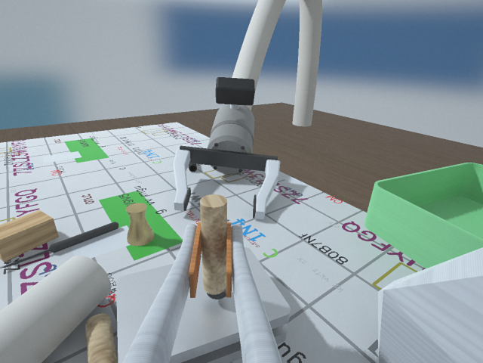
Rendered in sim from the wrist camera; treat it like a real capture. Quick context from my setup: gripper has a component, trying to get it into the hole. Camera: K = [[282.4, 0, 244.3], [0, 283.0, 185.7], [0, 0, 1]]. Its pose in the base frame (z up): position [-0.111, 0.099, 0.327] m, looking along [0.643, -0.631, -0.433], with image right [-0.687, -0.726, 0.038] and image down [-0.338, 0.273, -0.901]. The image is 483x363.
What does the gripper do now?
Move the component 0.002 m to the right and 0.005 m further from the camera. Then slide it straight in.

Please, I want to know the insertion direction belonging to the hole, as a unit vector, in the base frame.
[0.00, 0.00, -1.00]

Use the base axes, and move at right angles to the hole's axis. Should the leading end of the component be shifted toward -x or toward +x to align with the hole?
+x

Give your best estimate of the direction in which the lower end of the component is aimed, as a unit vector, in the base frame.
[0.00, 0.00, -1.00]

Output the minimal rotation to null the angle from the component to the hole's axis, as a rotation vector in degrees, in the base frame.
[0, 0, 0]

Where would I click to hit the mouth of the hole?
x=217, y=290

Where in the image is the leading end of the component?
x=214, y=285

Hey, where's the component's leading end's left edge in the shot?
x=203, y=286

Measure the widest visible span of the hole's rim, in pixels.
23 px

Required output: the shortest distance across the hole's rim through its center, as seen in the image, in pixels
17 px

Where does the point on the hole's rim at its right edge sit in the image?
x=229, y=289

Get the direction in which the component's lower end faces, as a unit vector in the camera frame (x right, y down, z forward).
[-0.04, 0.90, 0.43]

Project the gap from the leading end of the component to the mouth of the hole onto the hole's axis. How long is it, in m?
0.009 m

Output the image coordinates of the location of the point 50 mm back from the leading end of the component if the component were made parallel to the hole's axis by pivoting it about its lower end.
x=213, y=213

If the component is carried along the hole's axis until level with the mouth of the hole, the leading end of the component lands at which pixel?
x=214, y=296
